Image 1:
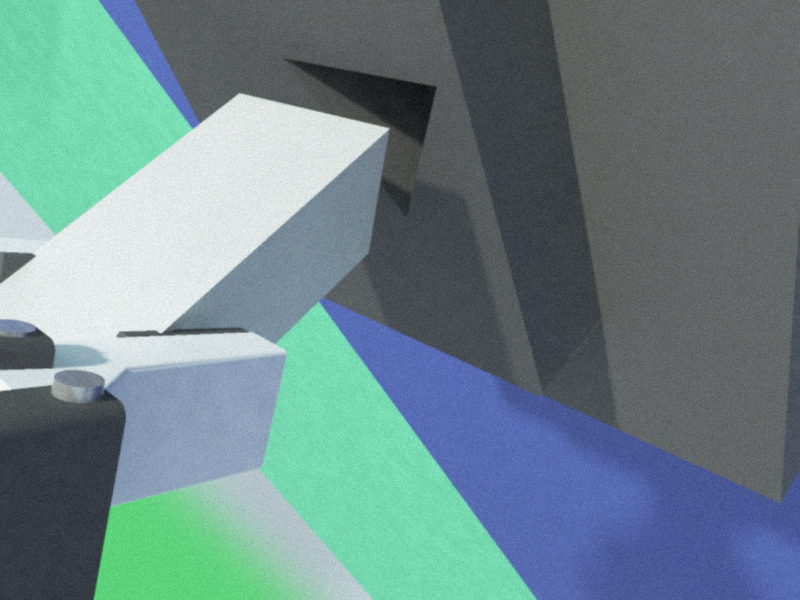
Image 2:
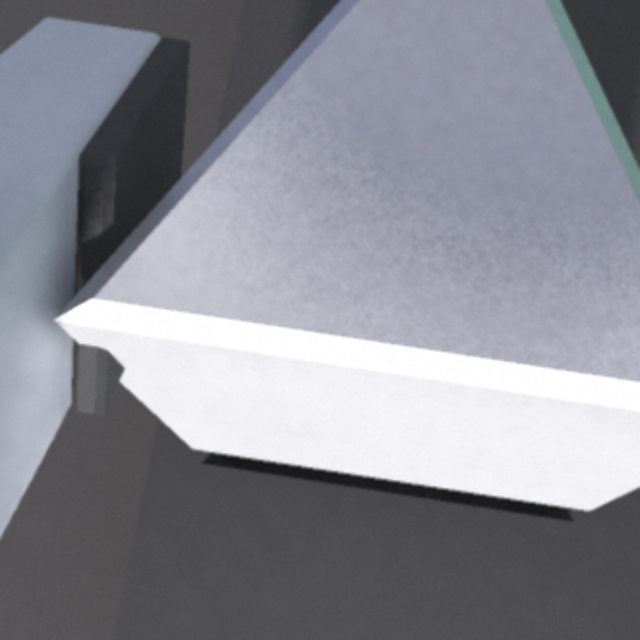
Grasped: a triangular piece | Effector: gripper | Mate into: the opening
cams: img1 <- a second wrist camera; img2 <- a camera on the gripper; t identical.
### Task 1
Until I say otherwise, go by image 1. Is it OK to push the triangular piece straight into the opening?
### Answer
Yes. It's lined up and straight, so guide it straight in.
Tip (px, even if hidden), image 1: (334, 158)
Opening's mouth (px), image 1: (372, 124)
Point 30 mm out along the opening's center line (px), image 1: (258, 224)
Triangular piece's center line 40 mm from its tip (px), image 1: (167, 305)
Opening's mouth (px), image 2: (403, 385)
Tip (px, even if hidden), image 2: (407, 368)
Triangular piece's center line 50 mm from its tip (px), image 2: (425, 238)
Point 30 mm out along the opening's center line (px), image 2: (412, 331)
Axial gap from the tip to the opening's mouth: 10.6 mm
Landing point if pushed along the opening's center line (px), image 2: (404, 384)
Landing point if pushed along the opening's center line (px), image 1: (372, 125)
